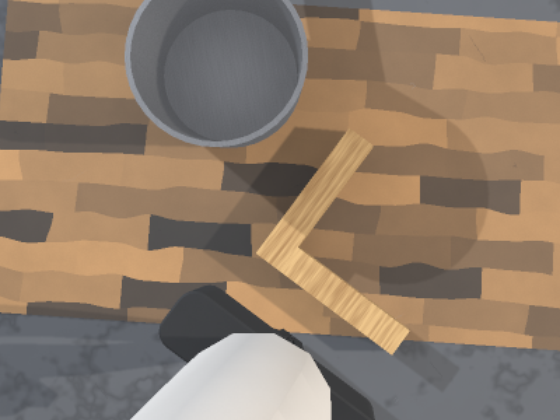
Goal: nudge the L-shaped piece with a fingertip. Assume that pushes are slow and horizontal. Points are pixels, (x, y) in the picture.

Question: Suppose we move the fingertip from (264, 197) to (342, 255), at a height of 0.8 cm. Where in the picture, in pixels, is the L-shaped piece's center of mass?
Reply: (329, 246)

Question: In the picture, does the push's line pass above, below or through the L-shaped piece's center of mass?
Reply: Through it

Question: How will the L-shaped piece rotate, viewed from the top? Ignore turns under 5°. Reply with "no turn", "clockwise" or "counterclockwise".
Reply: no turn
